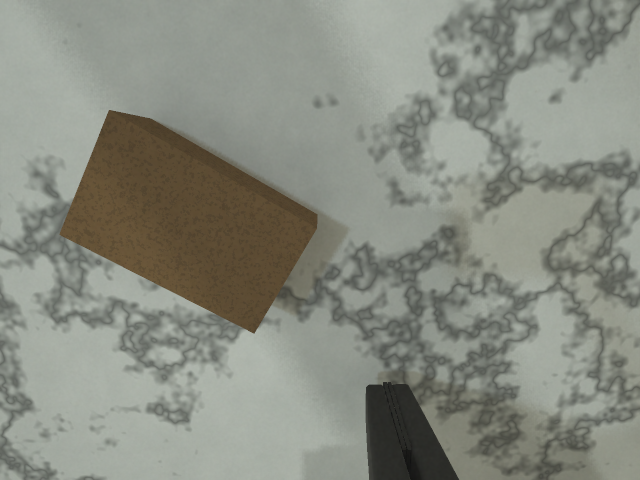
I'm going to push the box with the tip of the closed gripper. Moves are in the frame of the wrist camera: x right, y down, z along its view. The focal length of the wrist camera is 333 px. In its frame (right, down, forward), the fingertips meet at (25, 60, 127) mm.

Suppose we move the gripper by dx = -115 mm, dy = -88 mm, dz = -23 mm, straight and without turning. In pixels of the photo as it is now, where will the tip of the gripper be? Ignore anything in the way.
(34, 149)

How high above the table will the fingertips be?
11 mm

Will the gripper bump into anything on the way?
Yes

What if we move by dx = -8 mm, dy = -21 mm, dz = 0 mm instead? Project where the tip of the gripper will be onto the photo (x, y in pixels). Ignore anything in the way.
(365, 342)

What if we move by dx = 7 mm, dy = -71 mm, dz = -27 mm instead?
(428, 203)
